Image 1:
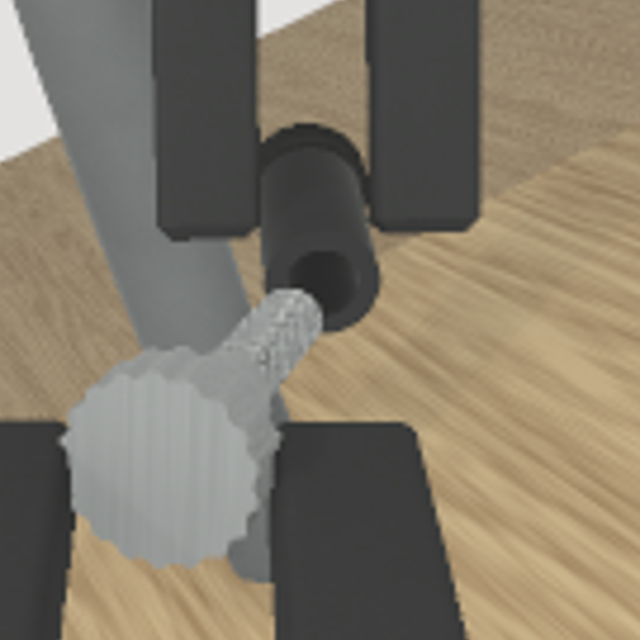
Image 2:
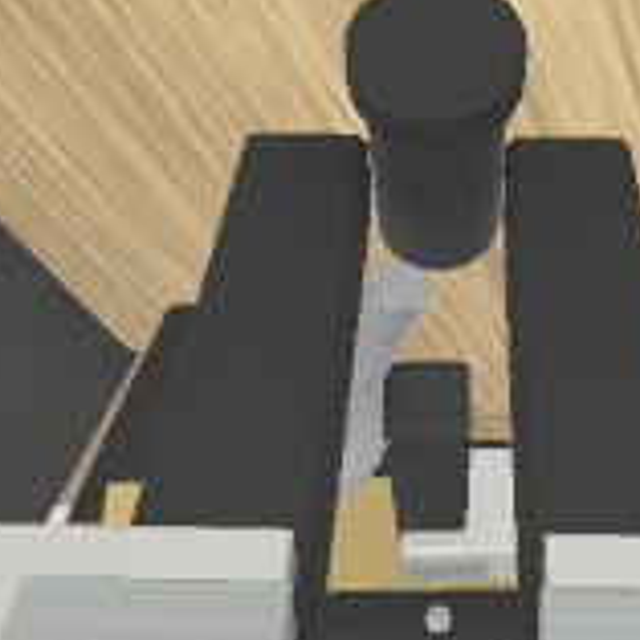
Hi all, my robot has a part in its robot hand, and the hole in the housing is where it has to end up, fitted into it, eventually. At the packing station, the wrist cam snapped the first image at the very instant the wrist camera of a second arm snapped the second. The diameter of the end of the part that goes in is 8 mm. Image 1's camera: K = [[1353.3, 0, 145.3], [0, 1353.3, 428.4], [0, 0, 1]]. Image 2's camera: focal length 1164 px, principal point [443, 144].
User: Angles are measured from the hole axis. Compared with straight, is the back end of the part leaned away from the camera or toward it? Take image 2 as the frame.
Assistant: Toward the camera
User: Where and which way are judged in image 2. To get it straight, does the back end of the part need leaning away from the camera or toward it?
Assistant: Away from the camera
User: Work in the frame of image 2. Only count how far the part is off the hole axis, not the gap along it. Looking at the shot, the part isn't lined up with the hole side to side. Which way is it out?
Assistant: Left
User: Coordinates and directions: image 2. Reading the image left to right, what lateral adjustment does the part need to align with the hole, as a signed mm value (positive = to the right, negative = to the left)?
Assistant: +4.9 mm
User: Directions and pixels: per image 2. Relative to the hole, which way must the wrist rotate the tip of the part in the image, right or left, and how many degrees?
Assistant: Left, 19 degrees
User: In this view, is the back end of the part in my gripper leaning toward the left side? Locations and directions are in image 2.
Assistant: Yes
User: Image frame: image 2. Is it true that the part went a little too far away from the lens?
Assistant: No
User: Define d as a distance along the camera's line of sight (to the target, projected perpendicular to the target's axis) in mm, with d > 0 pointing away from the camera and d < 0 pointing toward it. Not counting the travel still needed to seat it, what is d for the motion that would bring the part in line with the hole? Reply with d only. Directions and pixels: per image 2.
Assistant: 2.0
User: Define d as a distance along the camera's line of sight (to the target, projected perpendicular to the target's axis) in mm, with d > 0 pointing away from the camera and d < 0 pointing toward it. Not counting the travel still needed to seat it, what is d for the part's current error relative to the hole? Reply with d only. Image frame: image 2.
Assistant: -2.0
